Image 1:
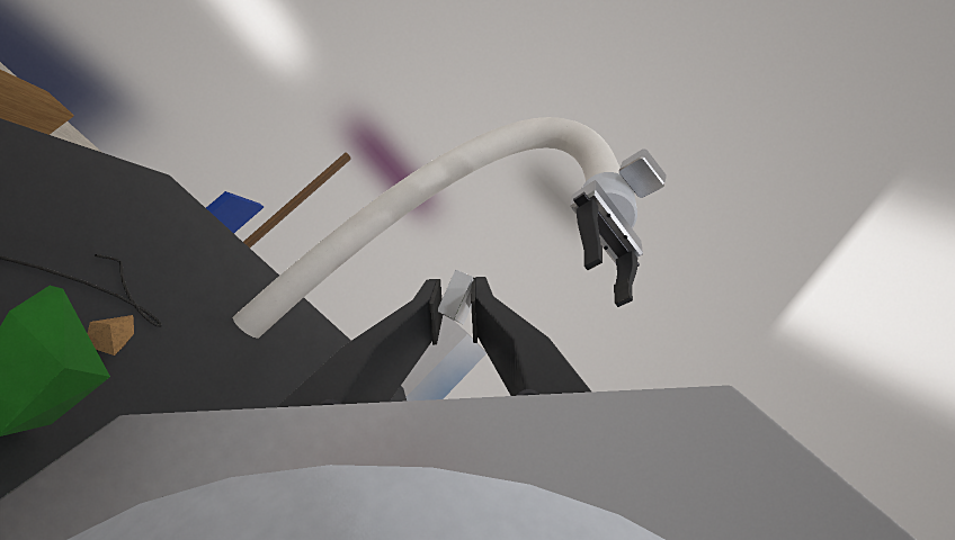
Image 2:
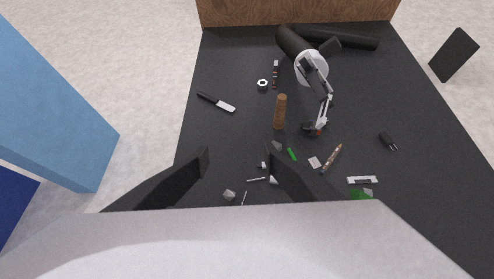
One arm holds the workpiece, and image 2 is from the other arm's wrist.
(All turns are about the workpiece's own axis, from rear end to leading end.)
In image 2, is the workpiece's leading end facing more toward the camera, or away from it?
toward
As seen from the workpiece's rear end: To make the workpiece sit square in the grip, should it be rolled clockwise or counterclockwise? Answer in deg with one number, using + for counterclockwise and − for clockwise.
26
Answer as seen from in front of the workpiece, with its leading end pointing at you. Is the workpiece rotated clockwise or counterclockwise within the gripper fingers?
counterclockwise
